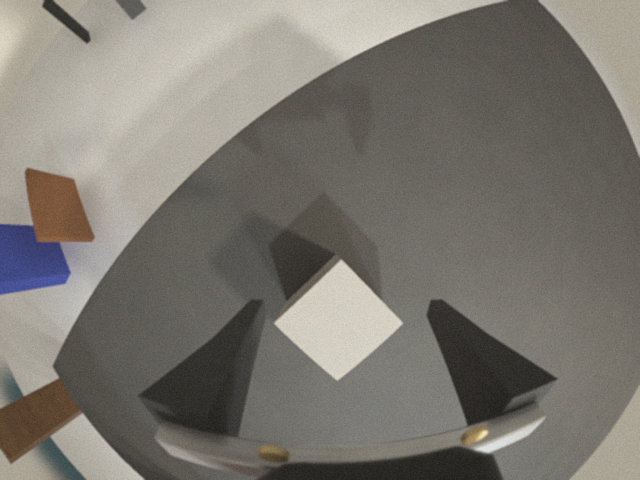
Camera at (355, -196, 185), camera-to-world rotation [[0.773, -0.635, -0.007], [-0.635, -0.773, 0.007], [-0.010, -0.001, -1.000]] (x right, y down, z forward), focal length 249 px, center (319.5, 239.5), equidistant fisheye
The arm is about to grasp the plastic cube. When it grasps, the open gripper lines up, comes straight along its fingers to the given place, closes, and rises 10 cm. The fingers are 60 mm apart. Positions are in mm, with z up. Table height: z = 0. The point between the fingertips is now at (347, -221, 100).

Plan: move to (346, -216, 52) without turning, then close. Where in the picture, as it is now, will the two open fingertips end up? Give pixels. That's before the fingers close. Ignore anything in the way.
(277, 278) and (386, 280)

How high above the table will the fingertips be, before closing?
52 mm

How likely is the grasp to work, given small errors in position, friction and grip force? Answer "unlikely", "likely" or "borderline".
unlikely
